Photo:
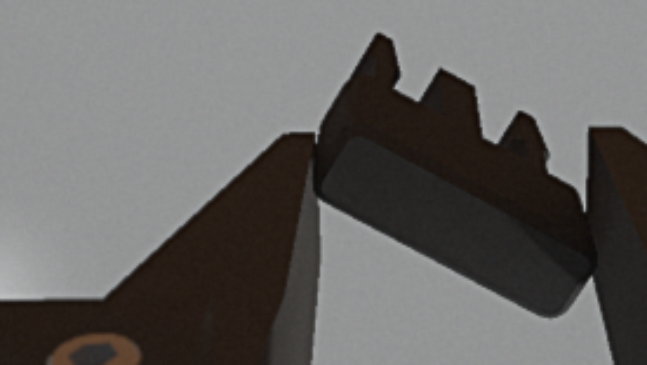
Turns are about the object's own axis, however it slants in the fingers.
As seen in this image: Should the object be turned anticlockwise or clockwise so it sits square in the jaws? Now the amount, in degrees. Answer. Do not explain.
31° anticlockwise
